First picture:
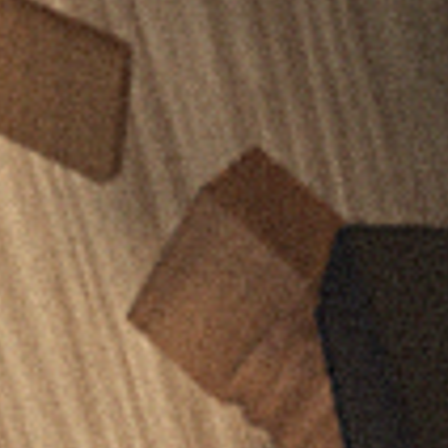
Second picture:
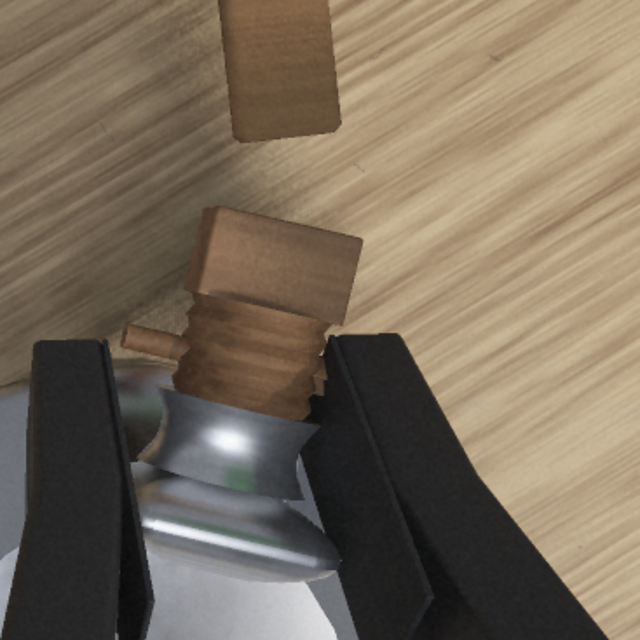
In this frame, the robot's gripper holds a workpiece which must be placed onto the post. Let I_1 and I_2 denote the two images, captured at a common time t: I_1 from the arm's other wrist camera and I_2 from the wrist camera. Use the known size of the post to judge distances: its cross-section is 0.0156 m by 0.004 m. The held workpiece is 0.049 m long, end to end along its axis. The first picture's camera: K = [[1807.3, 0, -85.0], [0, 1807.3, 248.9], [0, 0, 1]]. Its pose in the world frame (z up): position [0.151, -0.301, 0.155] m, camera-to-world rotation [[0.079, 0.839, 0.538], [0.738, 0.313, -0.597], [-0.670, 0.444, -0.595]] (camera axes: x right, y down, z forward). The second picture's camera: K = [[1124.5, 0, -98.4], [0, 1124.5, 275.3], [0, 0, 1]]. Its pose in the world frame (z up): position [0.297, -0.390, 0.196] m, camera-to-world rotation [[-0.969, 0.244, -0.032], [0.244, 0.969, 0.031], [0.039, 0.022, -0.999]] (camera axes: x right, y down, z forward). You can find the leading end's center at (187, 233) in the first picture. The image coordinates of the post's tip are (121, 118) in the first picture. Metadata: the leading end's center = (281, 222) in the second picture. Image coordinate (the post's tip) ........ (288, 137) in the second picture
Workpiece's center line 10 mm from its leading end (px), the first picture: (272, 307)
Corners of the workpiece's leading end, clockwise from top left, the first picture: (198, 188), (258, 140), (178, 272), (122, 320)
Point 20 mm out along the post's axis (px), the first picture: (305, 205)
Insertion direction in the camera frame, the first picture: [-0.74, -0.42, 0.52]
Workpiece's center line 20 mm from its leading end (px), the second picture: (247, 362)
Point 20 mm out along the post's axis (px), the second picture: (303, 276)
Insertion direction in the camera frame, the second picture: [-0.12, -0.99, -0.03]
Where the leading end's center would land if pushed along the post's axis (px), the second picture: (272, 137)
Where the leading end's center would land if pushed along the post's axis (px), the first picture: (83, 181)
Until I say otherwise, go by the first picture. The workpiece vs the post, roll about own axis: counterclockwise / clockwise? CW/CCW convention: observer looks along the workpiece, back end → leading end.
Counterclockwise
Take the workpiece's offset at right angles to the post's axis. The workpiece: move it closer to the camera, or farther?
Farther
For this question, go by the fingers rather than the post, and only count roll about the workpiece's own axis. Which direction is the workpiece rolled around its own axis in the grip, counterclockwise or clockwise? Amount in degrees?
1 degree counterclockwise
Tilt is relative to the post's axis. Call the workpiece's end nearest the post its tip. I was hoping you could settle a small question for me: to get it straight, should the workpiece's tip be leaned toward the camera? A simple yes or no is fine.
No
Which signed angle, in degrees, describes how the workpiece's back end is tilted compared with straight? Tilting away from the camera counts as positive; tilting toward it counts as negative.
+13°
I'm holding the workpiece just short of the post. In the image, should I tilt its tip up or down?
Down
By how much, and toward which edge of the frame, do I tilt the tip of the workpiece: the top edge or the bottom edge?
15° toward the bottom edge
